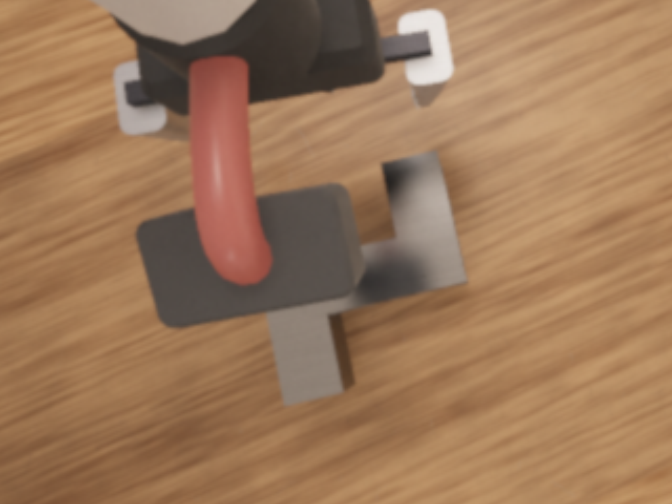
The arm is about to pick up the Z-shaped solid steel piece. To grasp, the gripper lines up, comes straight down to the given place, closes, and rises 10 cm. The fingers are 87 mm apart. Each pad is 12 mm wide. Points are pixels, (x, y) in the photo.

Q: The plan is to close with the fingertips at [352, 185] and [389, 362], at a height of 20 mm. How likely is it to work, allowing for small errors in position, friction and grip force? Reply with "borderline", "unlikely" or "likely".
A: likely
